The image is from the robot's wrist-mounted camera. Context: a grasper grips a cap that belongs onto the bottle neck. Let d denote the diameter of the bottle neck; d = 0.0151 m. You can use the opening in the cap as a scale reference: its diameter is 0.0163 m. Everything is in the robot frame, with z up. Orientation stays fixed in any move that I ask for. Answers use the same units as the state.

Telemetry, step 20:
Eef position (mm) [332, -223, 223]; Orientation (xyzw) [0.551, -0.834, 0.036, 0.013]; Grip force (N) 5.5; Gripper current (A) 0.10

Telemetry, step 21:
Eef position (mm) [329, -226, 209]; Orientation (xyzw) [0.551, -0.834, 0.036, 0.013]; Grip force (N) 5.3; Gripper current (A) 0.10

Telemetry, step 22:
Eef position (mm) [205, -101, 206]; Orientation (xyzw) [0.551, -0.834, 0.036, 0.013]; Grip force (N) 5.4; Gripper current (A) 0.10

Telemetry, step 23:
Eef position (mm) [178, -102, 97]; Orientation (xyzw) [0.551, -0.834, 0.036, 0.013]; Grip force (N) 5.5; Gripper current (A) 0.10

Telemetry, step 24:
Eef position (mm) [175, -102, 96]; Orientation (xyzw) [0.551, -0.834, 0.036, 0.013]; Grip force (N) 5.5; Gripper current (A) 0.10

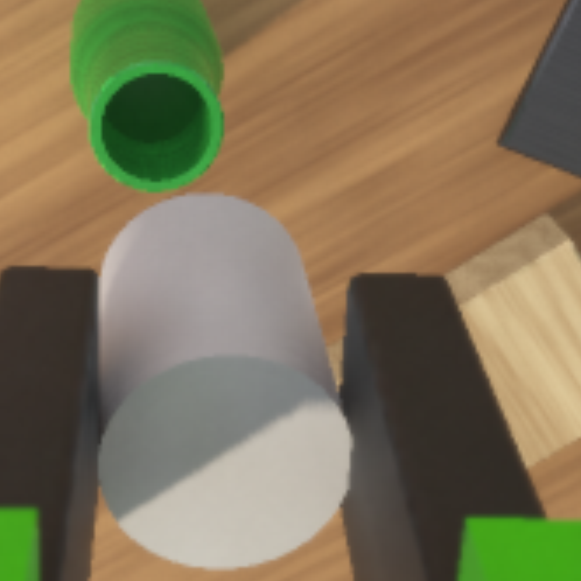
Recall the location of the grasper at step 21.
[329, -226, 209]
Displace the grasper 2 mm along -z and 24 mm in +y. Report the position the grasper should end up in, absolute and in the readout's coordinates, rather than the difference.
[175, -78, 94]
